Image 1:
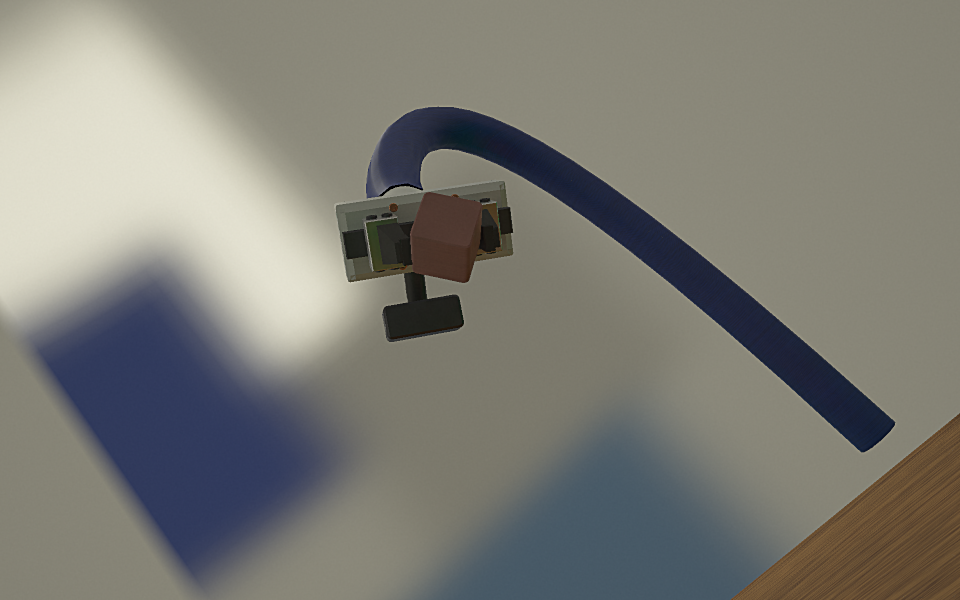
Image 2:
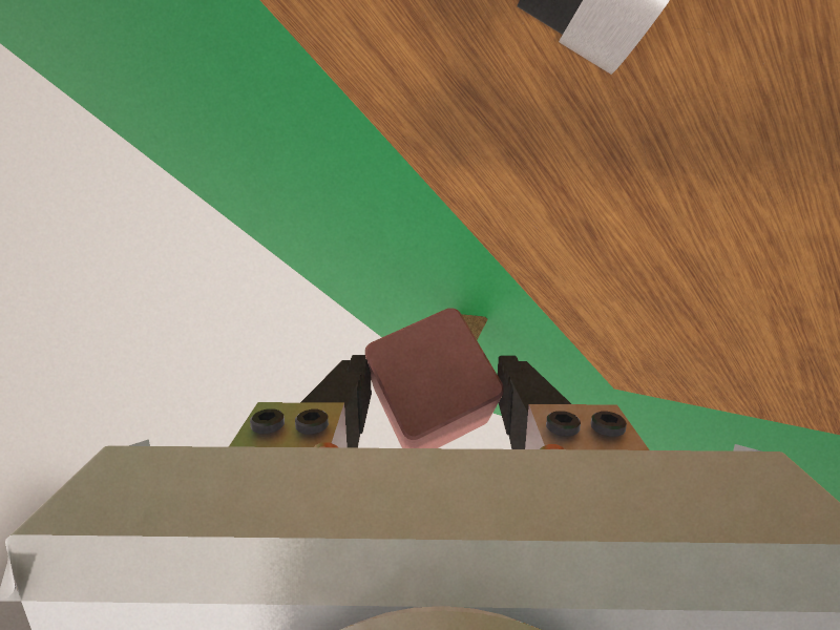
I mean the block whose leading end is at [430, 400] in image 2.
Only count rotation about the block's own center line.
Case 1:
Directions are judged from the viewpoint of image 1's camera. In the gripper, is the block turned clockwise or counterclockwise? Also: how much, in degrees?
27° clockwise
